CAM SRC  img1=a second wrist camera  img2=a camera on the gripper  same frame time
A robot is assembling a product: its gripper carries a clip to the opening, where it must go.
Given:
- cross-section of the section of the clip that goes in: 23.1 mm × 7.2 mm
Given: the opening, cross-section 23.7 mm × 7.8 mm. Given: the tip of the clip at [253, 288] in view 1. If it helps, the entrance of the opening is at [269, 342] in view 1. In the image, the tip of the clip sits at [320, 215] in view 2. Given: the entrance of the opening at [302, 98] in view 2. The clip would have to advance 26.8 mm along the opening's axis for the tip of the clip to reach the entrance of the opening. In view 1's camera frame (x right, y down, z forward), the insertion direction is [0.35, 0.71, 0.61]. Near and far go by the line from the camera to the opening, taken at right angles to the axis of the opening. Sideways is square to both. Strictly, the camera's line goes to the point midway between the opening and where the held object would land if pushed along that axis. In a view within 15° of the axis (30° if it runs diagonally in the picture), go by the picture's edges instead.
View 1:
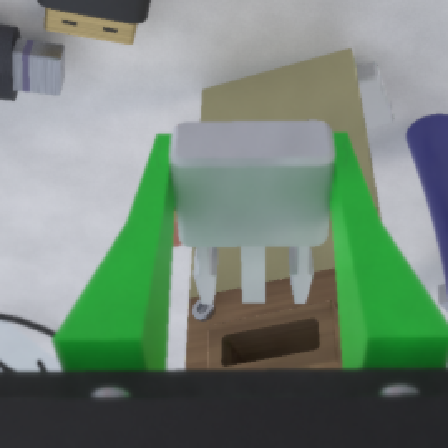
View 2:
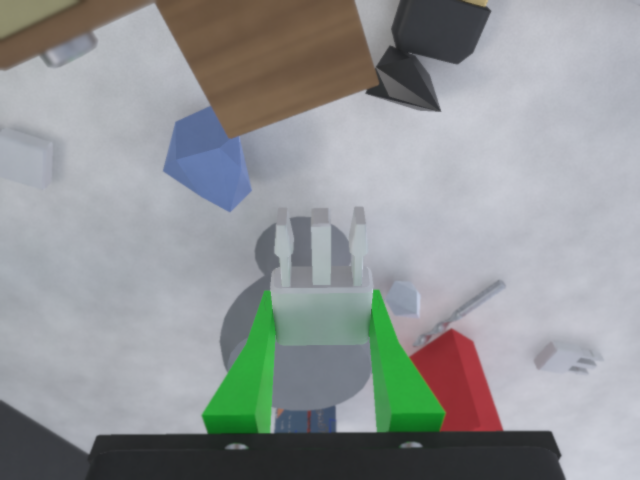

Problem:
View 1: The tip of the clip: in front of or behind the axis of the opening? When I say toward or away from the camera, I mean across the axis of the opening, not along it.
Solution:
In front
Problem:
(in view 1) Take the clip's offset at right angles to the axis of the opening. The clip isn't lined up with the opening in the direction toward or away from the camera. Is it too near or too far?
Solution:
Too near
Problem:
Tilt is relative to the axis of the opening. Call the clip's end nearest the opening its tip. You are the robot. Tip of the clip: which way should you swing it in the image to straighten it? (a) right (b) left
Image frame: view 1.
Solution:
a
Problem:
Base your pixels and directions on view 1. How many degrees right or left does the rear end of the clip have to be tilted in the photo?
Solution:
18° left.
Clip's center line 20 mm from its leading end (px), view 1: [252, 227]
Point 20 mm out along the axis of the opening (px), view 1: [237, 297]
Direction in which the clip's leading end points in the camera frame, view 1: [0.01, 0.77, 0.64]
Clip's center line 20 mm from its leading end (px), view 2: [321, 276]
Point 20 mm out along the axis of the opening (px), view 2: [335, 178]
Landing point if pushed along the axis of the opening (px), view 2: [274, 114]
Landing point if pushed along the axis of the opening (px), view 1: [295, 349]
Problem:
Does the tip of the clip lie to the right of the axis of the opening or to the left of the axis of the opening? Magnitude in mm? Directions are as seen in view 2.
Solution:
6.5 mm left
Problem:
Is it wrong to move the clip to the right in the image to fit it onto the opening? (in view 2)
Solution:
No
